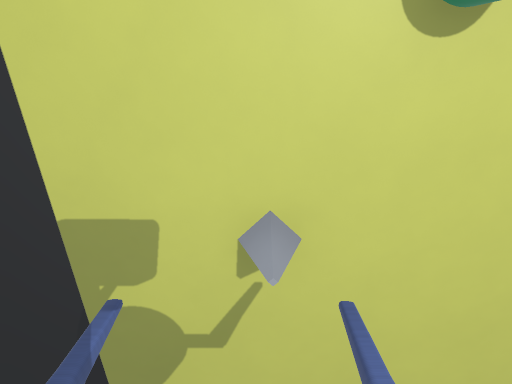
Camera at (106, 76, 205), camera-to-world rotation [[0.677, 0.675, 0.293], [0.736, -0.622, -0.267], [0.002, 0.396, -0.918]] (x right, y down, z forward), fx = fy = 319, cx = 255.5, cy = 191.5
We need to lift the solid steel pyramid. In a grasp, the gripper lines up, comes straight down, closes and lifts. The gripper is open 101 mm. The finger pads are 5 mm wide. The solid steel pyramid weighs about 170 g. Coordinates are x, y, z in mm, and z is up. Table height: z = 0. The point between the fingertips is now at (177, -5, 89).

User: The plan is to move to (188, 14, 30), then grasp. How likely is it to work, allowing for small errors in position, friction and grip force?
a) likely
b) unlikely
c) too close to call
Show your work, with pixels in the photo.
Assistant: Open fingertips: (190, 229) and (351, 231)
Their height above the table: 30 mm
Way in: clear.
Between the pads: nothing. They close 11 mm to the side of it.
Answer: b
